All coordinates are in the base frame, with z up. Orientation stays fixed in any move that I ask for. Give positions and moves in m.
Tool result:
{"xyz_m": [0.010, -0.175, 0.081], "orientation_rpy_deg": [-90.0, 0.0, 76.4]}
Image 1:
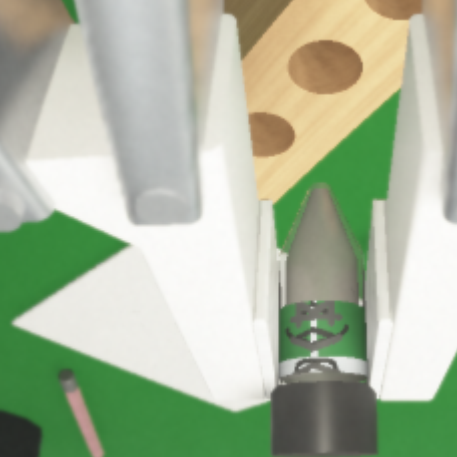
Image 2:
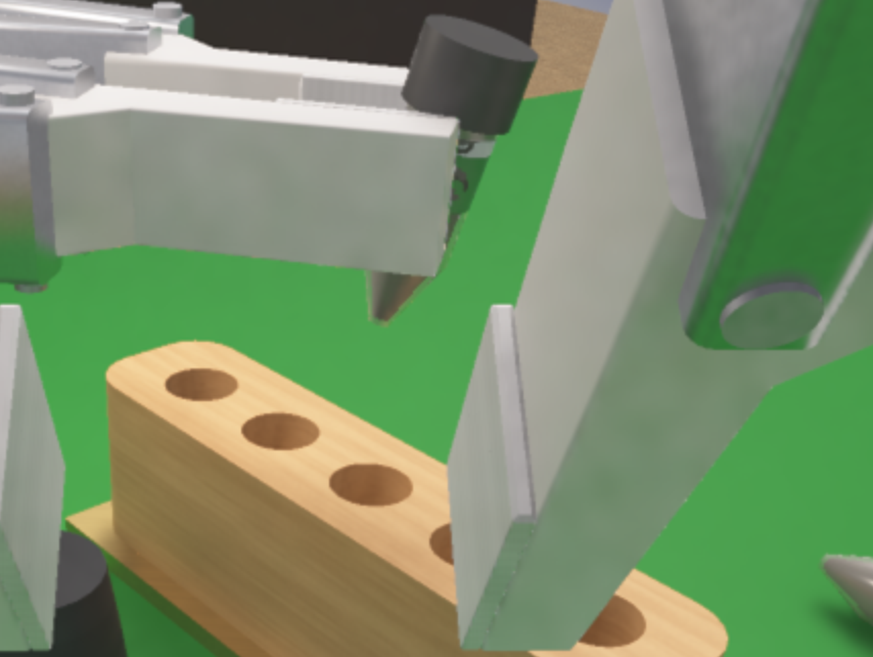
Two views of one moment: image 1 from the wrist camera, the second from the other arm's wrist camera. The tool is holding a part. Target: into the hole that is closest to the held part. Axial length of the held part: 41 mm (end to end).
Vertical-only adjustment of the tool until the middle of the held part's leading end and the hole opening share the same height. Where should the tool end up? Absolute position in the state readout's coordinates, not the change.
[0.010, -0.175, 0.053]
